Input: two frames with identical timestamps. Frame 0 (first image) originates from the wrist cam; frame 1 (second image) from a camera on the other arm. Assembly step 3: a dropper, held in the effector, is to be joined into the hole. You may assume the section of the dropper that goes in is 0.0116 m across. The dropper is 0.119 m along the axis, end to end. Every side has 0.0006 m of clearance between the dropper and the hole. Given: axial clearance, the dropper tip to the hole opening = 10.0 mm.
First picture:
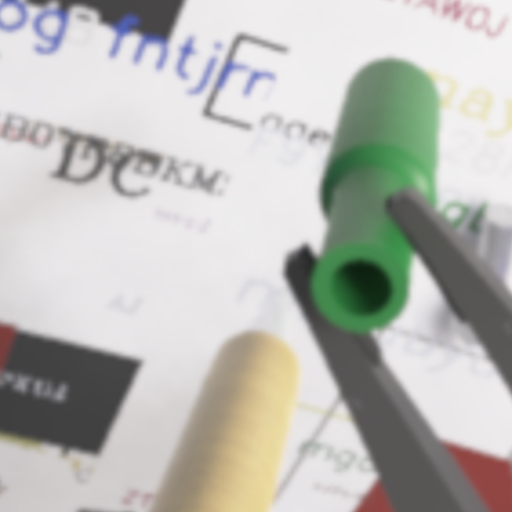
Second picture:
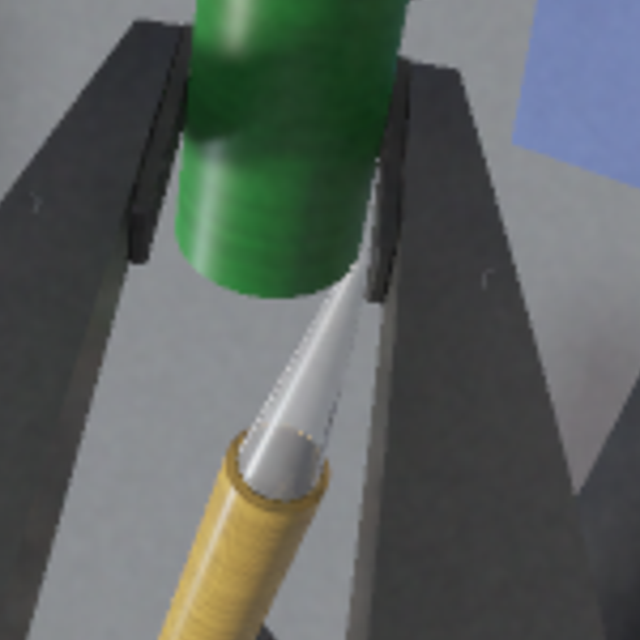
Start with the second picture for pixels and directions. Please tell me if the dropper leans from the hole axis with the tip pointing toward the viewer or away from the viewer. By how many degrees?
Toward, 6 degrees
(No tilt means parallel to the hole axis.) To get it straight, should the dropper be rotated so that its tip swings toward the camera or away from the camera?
Away from the camera
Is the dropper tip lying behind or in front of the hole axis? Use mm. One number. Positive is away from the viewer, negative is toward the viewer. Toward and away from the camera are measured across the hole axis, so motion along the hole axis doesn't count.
10
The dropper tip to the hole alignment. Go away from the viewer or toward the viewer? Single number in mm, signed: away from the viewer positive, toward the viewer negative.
-10
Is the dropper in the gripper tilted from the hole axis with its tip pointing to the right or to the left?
Right
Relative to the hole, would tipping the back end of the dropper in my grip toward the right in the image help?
Yes
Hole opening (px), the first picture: [361, 288]
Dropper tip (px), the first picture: [282, 293]
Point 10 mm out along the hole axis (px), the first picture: [357, 309]
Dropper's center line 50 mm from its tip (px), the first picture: [253, 382]
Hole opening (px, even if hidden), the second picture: [268, 232]
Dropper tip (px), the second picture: [363, 255]
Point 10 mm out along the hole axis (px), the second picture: [258, 300]
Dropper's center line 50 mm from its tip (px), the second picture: [271, 483]
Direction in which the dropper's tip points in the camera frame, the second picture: [0.15, -0.67, -0.72]
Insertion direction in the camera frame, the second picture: [0.06, -0.76, -0.64]
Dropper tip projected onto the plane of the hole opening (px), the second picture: [377, 188]
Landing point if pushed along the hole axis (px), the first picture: [288, 273]
